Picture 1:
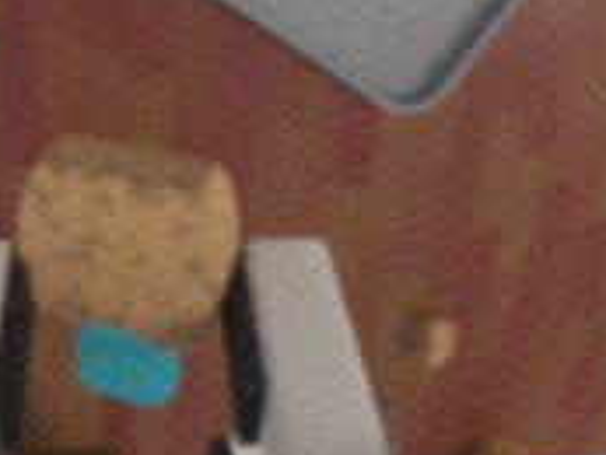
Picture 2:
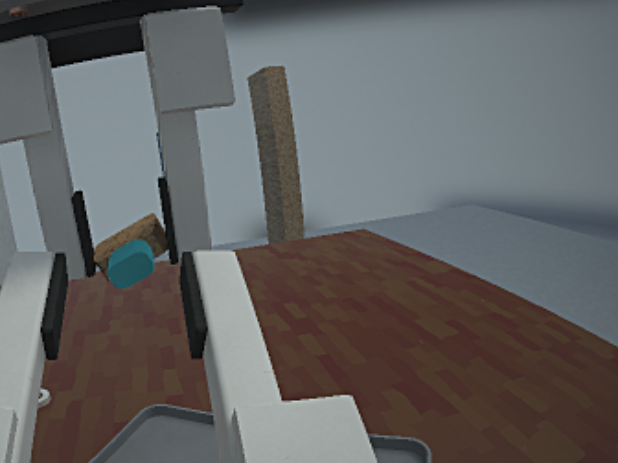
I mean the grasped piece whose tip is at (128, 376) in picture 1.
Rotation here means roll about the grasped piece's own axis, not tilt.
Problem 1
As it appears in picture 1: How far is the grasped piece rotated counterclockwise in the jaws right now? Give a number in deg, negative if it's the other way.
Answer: -22
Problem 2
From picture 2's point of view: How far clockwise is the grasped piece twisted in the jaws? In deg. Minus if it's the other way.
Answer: -22
